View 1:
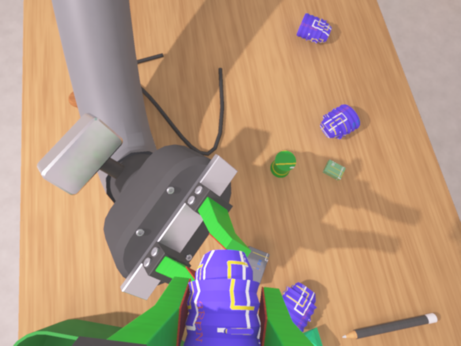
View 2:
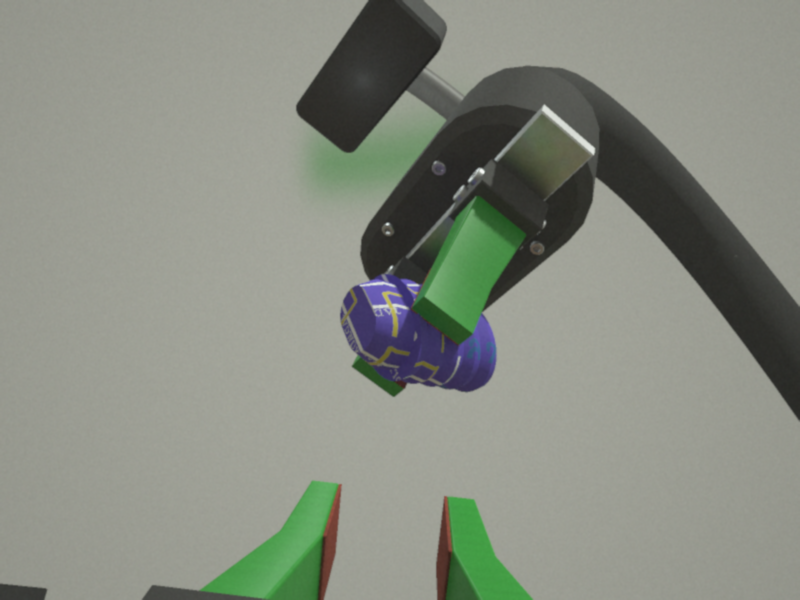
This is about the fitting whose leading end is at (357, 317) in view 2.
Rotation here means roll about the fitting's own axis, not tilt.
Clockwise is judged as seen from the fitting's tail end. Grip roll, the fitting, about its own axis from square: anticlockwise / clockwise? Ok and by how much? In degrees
Clockwise, 17.5 degrees

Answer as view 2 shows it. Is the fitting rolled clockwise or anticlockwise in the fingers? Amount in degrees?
Anticlockwise, 17.5 degrees

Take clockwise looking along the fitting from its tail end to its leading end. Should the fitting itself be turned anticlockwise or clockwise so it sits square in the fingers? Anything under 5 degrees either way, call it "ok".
Anticlockwise

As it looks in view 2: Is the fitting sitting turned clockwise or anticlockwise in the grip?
Anticlockwise
